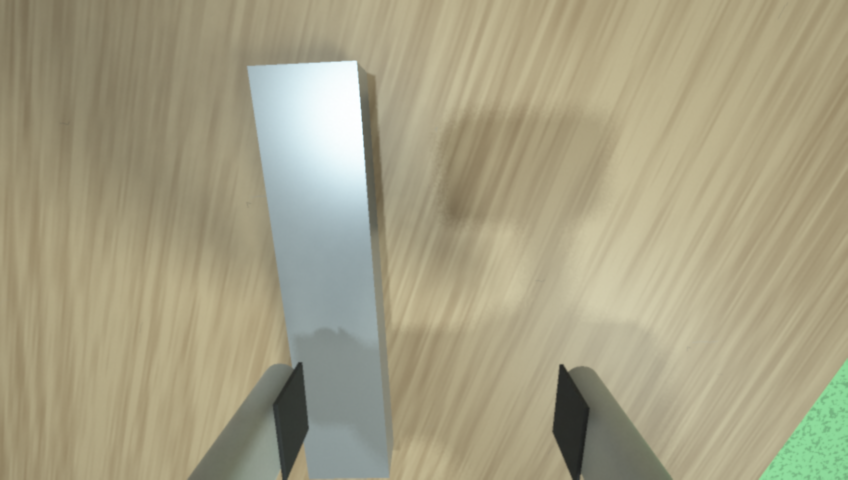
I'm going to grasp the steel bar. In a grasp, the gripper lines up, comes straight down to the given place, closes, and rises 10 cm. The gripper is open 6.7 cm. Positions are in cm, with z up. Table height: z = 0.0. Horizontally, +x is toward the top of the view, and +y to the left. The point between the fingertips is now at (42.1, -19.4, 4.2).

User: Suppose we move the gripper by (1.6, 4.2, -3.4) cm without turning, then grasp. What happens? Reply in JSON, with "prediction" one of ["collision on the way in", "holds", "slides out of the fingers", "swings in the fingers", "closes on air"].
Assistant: {"prediction": "holds"}
